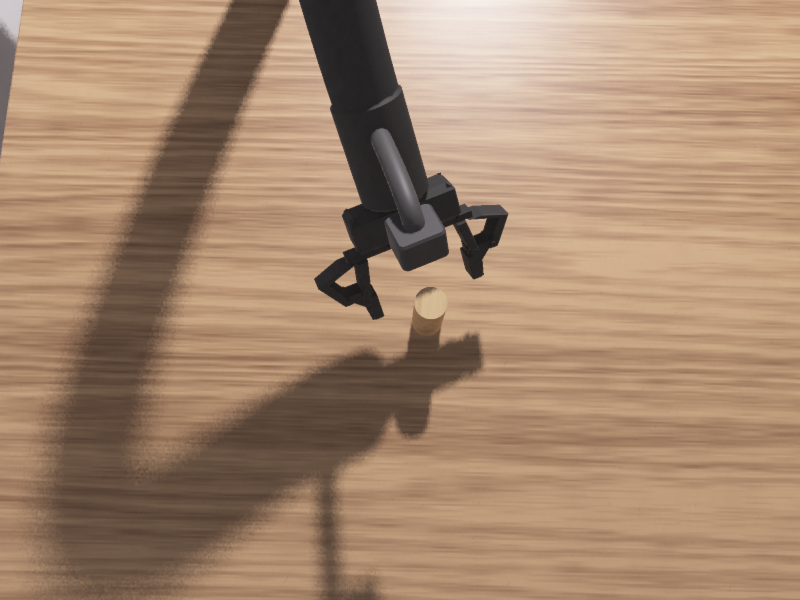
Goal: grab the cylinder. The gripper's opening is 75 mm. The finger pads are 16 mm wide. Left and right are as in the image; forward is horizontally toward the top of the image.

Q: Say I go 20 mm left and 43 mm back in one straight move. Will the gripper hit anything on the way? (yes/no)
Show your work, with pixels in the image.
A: Path of the gripper's tip: (425, 292) to (400, 346)
Height above the table: 51 mm to 51 mm
After 37 mm, a finger hits the cylinder at (445, 297).
Answer: yes
